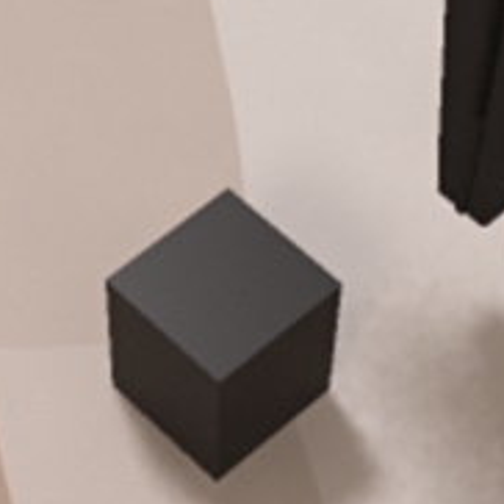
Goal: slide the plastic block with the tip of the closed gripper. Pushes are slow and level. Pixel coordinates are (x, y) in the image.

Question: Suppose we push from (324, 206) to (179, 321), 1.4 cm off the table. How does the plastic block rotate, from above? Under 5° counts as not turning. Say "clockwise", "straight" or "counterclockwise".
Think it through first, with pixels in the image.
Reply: In the image, it goes mostly left.
The center of mass is at (222, 336). Projected to the push's height, it's at (221, 345).
The push's line passes above the center of mass.
Pushing left, above the center of mass, turns it counterclockwise.
Answer: counterclockwise
